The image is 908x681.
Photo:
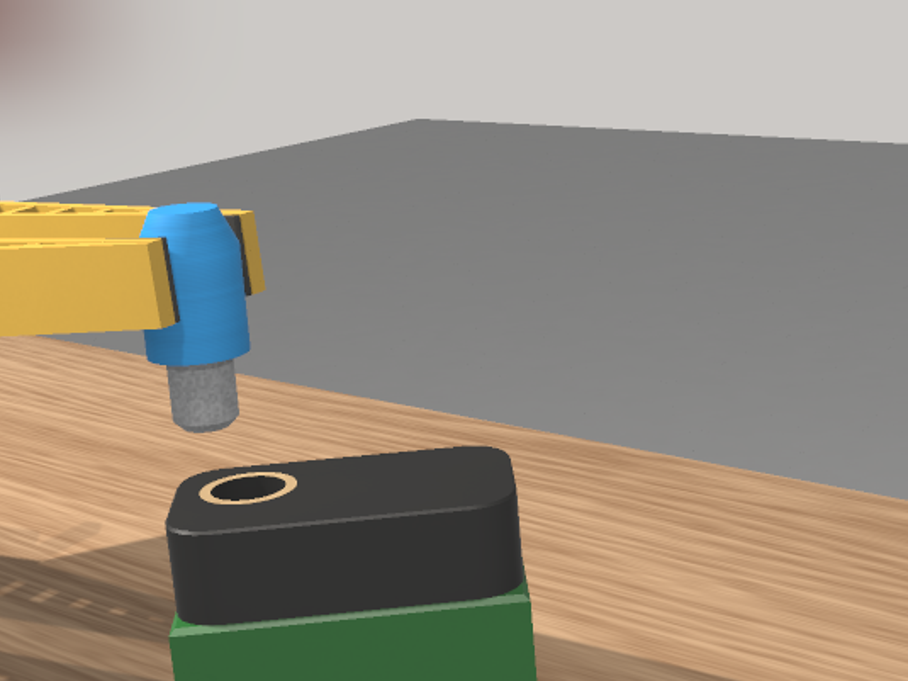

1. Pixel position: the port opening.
(248, 488)

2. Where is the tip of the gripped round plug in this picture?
(207, 426)

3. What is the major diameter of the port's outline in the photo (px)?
76 px

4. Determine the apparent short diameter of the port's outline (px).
23 px

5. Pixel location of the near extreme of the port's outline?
(250, 499)

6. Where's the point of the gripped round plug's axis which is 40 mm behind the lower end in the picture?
(183, 212)

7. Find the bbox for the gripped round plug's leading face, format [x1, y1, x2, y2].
[183, 419, 230, 432]

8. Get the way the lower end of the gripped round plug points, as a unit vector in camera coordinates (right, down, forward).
[0.06, 0.97, 0.25]

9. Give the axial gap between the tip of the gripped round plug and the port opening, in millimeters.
3 mm

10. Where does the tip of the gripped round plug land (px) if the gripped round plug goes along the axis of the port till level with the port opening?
(208, 439)

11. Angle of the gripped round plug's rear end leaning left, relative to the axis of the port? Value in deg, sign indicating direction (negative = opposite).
-1

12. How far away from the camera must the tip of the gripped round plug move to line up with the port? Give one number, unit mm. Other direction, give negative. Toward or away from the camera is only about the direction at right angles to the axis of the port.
-32

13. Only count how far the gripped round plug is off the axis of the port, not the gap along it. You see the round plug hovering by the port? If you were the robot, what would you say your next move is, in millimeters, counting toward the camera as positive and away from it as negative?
+32 mm

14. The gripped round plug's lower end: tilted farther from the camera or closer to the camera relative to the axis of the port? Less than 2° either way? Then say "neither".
neither

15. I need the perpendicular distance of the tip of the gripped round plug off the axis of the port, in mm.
32 mm
